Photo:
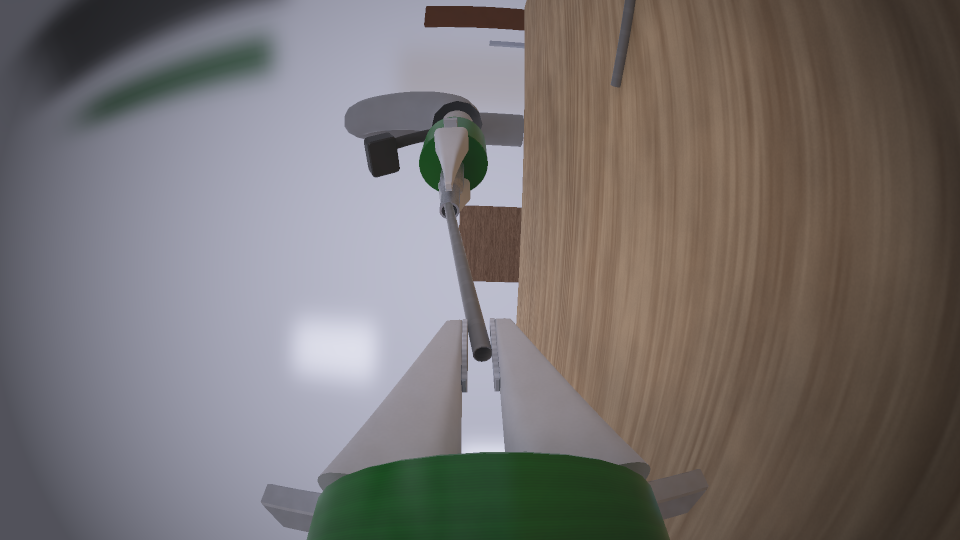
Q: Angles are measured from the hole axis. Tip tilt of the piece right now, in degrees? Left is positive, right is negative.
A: +5°
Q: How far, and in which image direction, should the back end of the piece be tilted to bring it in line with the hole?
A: 5° to the left
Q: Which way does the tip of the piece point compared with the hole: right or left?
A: Left
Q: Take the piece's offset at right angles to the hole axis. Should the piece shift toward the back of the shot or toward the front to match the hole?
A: Toward the back
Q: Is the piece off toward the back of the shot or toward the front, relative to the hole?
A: Toward the front
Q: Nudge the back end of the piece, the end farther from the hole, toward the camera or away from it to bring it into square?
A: Away from it
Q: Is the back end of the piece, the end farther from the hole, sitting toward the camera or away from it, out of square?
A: Toward the camera
